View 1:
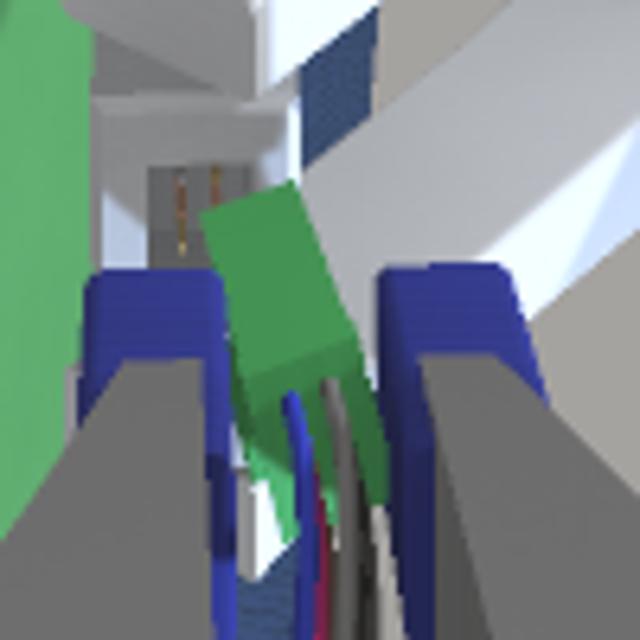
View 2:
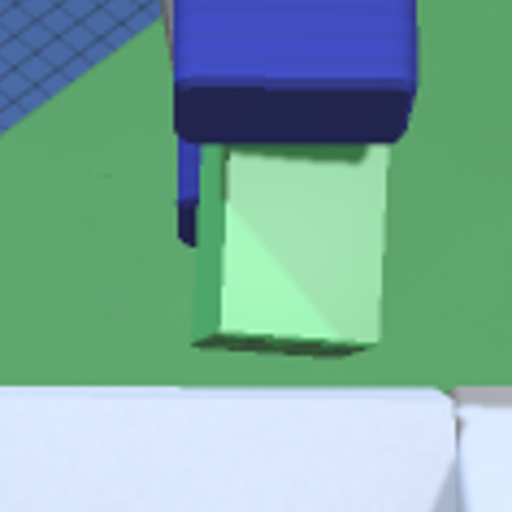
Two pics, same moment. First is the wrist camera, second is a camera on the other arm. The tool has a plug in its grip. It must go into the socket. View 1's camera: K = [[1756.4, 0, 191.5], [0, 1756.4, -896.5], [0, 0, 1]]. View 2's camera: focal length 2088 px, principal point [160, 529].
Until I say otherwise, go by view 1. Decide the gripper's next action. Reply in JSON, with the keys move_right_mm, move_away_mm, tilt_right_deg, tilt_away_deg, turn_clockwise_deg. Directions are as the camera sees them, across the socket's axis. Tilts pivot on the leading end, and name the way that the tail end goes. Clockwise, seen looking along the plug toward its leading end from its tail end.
{"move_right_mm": -5.2, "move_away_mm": -0.2, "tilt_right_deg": -9, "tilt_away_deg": 2, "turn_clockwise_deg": 14}
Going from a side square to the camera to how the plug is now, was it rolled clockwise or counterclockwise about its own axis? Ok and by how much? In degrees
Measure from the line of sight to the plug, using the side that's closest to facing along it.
clockwise, 4 deg
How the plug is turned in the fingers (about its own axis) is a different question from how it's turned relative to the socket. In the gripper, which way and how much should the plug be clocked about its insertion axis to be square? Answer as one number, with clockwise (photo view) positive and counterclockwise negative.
14°
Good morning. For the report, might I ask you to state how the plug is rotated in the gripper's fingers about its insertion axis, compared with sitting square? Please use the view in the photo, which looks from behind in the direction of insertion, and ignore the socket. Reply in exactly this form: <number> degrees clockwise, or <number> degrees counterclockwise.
14 degrees counterclockwise
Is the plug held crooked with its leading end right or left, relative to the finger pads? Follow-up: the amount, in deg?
left, 8 deg
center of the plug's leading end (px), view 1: [262, 256]
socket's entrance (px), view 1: [199, 230]
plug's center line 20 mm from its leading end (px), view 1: [318, 430]
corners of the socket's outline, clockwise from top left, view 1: [146, 165], [252, 163], [252, 295], [147, 297]
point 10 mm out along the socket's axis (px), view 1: [202, 314]
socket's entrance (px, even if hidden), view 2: [278, 413]
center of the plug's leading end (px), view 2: [282, 347]
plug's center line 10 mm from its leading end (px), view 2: [290, 204]
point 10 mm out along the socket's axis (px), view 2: [278, 278]
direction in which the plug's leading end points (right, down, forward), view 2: [-0.05, 1.00, -0.03]
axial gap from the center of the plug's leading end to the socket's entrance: 3 mm
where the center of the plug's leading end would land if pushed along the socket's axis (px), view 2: [282, 396]
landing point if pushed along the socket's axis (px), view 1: [259, 228]
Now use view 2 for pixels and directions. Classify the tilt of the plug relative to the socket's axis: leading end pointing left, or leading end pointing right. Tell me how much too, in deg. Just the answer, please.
left, 3 deg
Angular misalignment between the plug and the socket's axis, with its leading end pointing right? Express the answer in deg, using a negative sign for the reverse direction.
-3
